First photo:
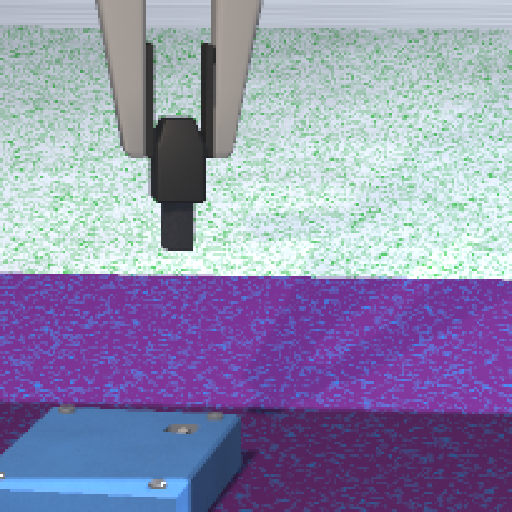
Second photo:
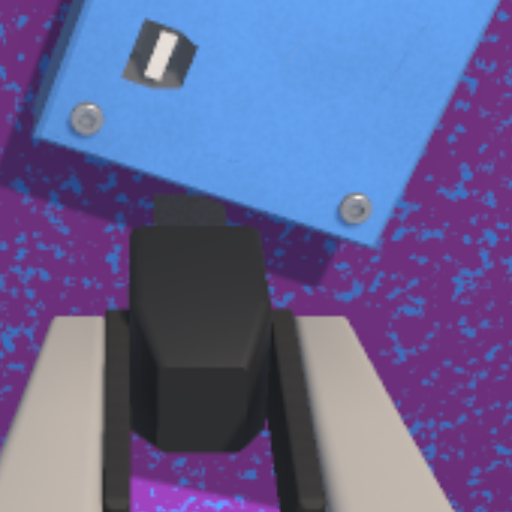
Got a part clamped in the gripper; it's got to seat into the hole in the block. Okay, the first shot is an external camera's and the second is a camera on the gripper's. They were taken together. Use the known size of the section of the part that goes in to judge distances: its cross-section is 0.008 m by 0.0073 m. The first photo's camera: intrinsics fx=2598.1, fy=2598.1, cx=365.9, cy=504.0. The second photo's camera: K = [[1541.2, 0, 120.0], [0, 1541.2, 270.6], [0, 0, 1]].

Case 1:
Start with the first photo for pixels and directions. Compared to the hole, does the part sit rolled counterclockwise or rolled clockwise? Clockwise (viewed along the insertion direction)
Counterclockwise
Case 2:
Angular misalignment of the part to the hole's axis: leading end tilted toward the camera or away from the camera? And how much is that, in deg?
Toward, 3°
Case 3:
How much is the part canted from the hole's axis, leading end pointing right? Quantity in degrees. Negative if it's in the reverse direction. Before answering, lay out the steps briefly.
Leading end at [176, 248]
30 mm back along its center line: [177, 124]
If it were straight, that would be at [174, 125]
The difference has a component of 3.2 px right
At about 4.16 px/mm, that's 3.2 / 4.16 = 0.8 mm
Its rear end leans asin(0.8 / 30) = 2° that way, so its leading end points left
Final answer: -2
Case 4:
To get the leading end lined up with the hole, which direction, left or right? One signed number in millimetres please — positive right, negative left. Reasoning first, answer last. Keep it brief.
Leading end at [176, 248], hole at [181, 428]
Gap along the axis ≈ 45.2 mm
Pushed straight in, it lands at [179, 427]
Its miss has a component of 1.9 px left
Scale that way ≈ 4.03 px/mm
Offset = 1.9 / 4.03 = 0.5 mm
Final answer: 0.5
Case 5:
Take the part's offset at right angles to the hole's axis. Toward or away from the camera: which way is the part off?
Away from the camera
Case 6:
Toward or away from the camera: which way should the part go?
Toward the camera
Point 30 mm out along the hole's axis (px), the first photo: [179, 310]
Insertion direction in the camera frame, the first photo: [0.00, 0.96, 0.29]
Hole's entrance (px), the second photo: [161, 58]
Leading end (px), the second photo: [188, 227]
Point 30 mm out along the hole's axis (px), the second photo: [176, 155]
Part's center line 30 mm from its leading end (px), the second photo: [201, 400]
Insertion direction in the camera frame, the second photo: [-0.03, -0.48, 0.88]
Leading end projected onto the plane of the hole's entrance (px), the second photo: [163, 67]
